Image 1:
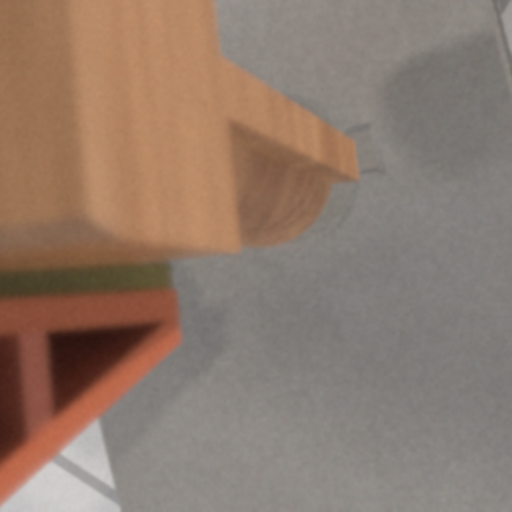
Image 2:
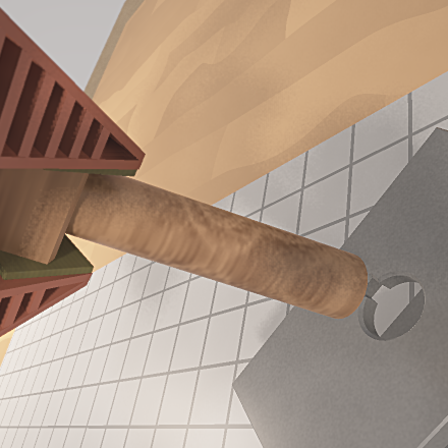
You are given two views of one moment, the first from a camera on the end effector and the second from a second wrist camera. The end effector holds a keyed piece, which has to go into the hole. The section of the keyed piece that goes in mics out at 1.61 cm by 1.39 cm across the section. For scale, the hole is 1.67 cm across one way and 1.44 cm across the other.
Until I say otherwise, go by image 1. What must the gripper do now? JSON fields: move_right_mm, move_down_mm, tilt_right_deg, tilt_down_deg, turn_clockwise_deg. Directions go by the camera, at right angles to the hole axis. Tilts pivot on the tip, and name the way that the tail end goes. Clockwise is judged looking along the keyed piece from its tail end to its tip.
{"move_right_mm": 0.4, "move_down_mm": 1.4, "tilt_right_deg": 2, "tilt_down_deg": 10, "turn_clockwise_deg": -6}
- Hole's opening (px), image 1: (280, 172)
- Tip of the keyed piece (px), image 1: (257, 172)
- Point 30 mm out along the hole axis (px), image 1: (227, 214)
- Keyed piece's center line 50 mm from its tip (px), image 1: (108, 118)
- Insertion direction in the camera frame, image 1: [0.28, -0.07, 0.96]
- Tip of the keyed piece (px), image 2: (342, 285)
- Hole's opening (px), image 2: (389, 305)
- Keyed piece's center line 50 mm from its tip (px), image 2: (118, 212)
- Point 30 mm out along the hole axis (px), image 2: (279, 241)
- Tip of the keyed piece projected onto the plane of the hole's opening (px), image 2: (385, 310)
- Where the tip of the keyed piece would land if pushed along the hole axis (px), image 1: (276, 158)
